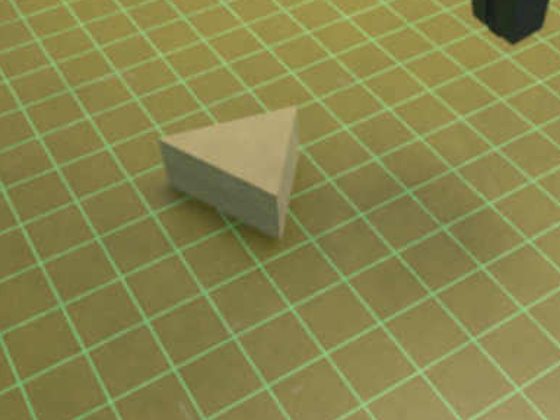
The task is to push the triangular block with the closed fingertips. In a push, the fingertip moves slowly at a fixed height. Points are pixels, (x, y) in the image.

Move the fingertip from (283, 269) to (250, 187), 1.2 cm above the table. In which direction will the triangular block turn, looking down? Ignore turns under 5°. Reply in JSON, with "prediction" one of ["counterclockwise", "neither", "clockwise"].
{"prediction": "counterclockwise"}
